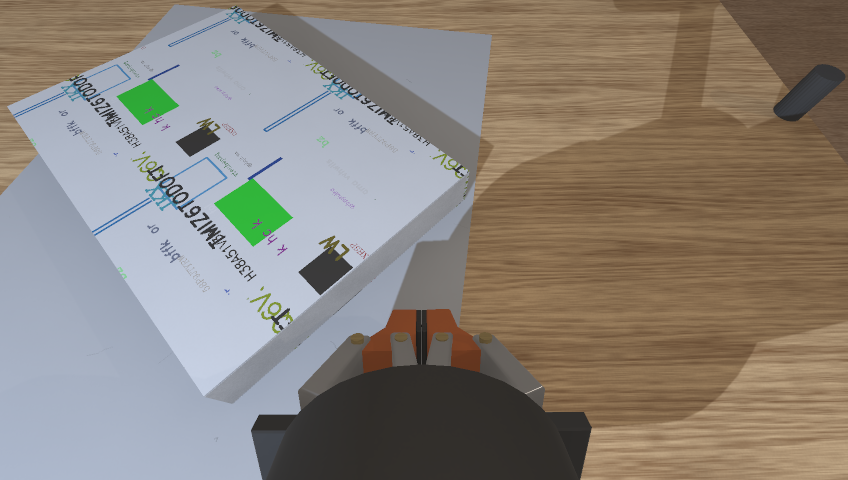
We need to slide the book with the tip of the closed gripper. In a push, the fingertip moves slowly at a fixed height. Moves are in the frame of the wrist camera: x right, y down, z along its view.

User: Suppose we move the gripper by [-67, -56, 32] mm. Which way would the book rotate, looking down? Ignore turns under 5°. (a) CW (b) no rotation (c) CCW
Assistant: b
